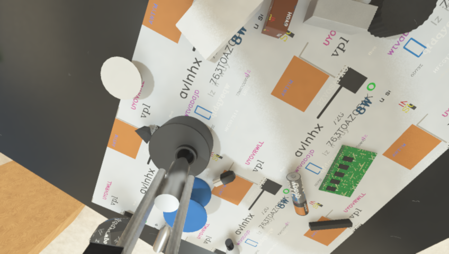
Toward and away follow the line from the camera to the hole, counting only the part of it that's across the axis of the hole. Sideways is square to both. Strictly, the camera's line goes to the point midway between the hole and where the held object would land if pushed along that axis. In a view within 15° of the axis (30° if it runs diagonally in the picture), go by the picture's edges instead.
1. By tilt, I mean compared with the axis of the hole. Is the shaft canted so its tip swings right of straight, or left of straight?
Left

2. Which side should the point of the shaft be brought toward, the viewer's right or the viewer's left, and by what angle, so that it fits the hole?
The viewer's right, 5.6°

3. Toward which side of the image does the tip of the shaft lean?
Left
